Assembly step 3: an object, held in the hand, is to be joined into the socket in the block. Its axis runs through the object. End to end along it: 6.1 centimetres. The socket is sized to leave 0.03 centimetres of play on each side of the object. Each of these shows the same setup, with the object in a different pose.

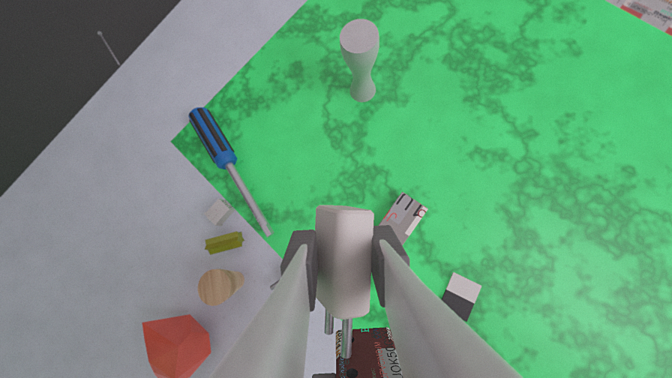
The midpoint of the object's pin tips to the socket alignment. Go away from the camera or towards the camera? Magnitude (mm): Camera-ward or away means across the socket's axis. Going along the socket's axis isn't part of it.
towards, 2.0 mm

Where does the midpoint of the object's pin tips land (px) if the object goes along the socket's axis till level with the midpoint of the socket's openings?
(337, 352)

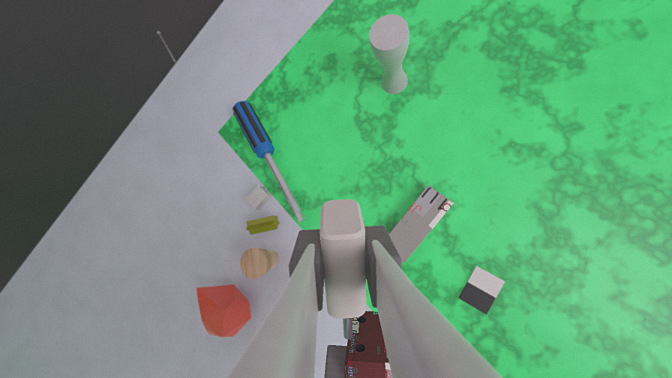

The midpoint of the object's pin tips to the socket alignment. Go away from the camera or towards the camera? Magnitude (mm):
towards, 1.5 mm

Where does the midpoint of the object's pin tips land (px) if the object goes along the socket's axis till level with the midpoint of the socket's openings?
(347, 331)

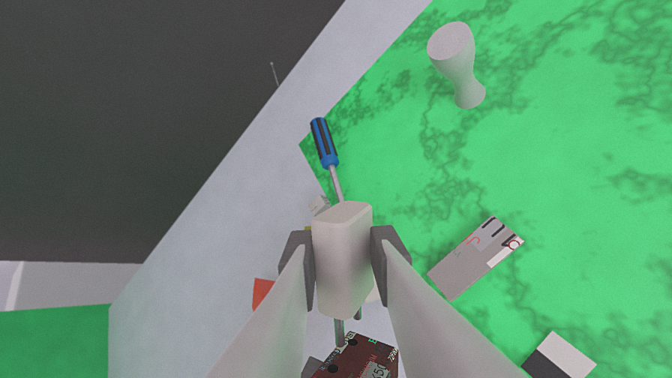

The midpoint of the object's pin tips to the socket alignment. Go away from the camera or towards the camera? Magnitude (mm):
towards, 5.5 mm

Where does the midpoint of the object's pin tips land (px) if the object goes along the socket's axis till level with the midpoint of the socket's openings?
(349, 346)

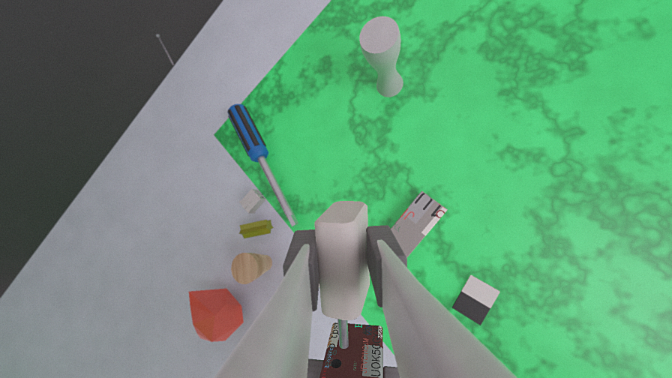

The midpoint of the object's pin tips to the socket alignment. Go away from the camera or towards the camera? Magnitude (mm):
away, 0.8 mm

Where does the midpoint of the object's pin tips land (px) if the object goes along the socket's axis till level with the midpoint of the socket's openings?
(350, 347)
